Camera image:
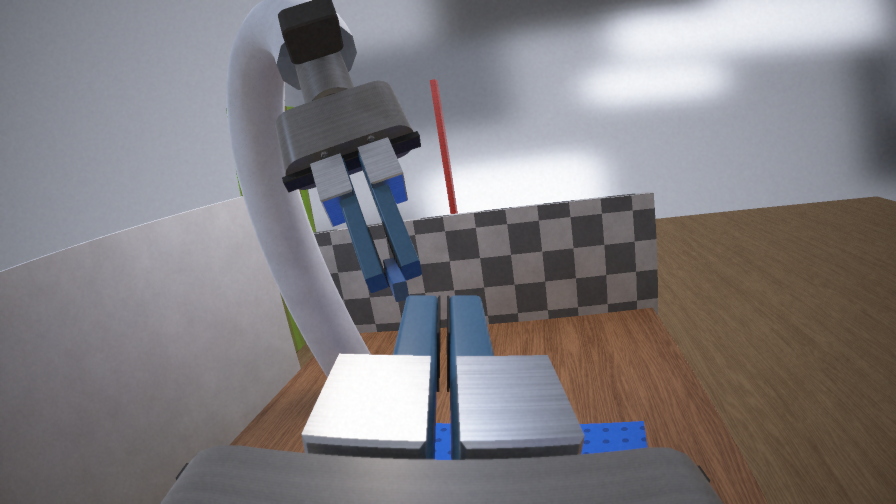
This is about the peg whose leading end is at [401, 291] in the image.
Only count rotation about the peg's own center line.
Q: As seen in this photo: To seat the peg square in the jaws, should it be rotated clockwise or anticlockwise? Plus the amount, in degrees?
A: anticlockwise, 9 degrees

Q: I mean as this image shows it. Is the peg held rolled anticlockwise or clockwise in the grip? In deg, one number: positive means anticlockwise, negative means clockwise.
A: -9

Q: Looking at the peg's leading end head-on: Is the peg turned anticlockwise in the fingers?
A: no
